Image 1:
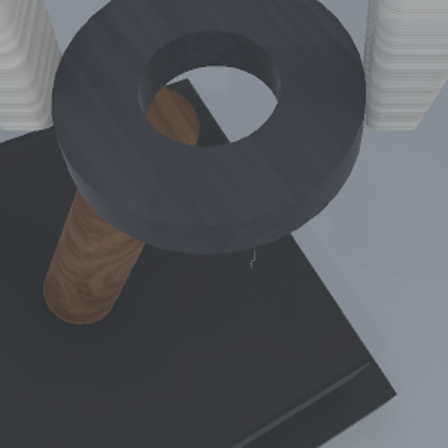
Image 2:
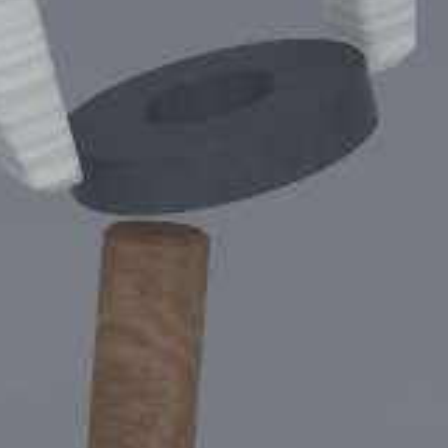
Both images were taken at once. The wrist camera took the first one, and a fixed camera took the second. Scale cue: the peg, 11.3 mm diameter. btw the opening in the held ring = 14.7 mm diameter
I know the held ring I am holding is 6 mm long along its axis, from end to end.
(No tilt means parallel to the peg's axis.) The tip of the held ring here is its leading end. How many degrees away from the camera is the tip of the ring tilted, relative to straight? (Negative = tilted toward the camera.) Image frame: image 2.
9°
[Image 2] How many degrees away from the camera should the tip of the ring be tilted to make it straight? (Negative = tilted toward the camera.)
-9°
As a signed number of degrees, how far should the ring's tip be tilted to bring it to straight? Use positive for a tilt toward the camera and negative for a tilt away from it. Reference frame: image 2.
+9°
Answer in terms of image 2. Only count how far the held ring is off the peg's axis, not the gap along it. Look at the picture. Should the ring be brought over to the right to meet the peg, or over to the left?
left
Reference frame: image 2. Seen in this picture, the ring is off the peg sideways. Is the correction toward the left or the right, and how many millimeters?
Toward the left, 6.3 mm
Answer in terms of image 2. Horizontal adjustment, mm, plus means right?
-6.3 mm
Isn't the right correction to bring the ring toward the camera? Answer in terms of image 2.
No
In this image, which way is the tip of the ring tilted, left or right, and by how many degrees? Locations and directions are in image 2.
Right, 18 degrees
